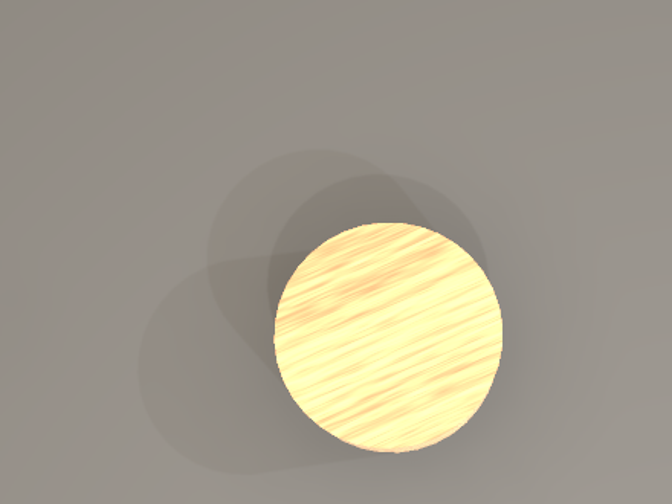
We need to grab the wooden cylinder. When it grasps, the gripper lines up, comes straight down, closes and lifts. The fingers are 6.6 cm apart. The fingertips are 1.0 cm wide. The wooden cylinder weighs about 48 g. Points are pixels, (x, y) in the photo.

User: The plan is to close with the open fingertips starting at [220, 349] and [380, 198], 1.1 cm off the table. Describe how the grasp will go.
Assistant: It slips out as the fingers close.
